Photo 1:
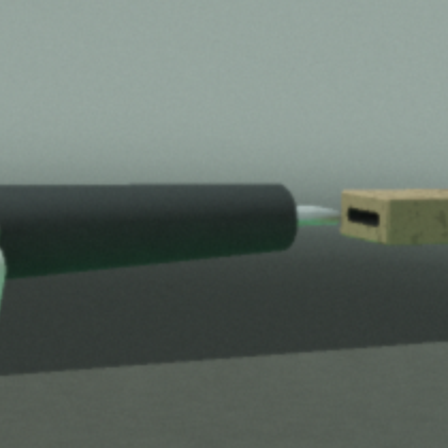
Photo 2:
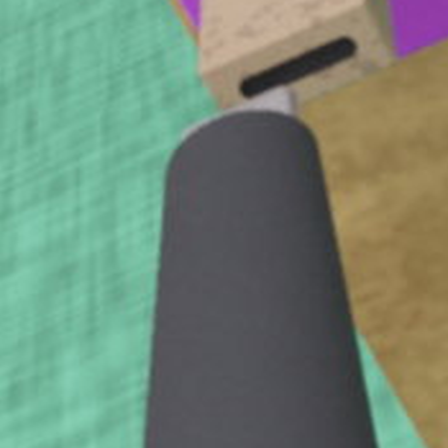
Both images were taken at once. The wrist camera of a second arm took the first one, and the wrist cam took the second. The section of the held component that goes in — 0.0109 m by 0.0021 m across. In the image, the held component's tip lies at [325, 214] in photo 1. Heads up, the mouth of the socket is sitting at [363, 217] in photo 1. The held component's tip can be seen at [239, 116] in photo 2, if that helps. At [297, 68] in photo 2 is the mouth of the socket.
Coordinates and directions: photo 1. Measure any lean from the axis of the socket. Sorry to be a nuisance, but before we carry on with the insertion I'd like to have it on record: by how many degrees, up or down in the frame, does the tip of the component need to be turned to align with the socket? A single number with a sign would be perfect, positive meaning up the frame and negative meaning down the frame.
-2°
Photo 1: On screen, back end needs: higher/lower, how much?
Higher, 2°
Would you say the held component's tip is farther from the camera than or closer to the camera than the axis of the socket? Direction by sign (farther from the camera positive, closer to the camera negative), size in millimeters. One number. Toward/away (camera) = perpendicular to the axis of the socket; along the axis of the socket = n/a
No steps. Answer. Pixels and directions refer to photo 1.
5.7
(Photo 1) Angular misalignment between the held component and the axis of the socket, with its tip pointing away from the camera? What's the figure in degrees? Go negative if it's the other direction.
1
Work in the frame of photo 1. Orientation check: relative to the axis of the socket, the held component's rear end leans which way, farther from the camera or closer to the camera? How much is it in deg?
Closer, 1 degree
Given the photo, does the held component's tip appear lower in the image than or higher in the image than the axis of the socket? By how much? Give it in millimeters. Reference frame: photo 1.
Higher, 0.5 mm
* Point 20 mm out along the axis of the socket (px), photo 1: [242, 219]
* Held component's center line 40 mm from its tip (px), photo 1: [76, 228]
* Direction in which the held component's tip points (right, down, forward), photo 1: [0.88, -0.01, 0.47]
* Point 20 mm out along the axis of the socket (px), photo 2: [303, 194]
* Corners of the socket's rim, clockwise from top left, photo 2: [235, 82], [349, 32], [361, 54], [247, 103]
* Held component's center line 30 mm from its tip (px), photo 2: [251, 335]
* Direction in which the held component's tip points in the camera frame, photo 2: [-0.03, -0.45, 0.89]
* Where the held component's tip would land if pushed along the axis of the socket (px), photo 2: [239, 94]
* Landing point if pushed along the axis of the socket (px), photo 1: [346, 214]
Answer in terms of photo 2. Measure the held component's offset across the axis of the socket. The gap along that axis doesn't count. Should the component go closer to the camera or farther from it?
Closer
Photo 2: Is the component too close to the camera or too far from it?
Too far
